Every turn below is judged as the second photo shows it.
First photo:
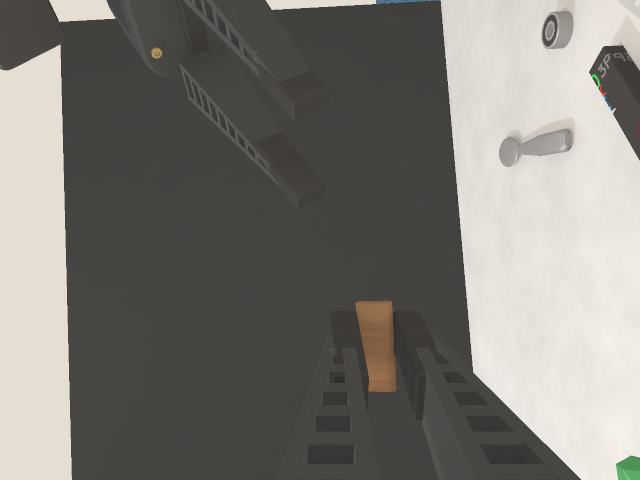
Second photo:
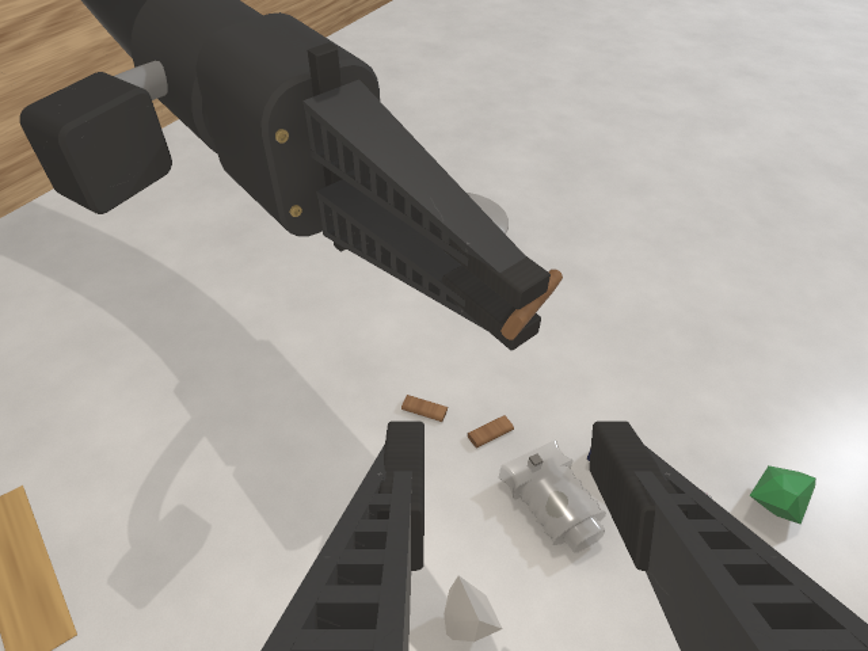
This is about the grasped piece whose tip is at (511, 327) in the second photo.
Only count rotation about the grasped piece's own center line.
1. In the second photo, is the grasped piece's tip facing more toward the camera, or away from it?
toward

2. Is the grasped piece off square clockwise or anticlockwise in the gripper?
clockwise

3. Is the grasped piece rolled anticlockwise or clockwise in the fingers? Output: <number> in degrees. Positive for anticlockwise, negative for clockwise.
-16
